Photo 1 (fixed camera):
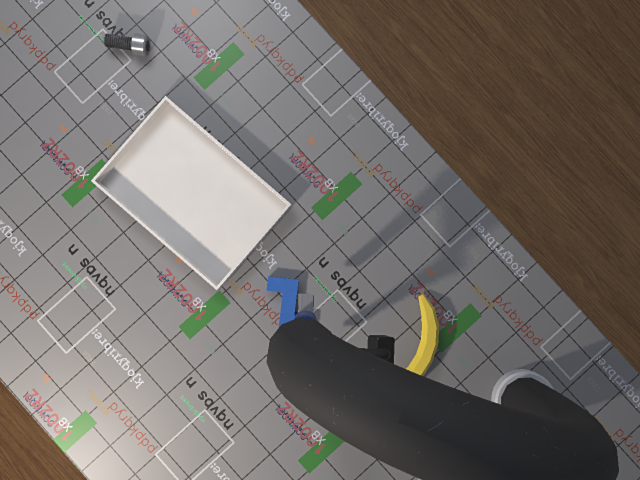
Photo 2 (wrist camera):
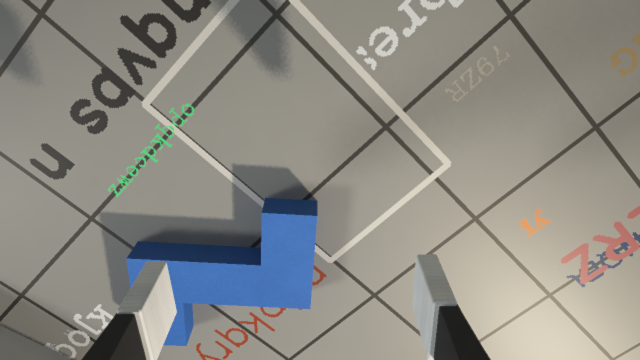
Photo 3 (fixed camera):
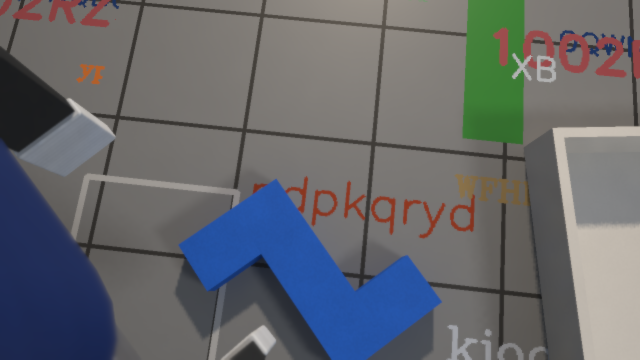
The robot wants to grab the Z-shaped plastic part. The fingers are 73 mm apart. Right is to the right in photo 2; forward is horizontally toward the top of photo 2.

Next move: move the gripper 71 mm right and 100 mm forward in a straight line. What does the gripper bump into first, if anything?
Nothing
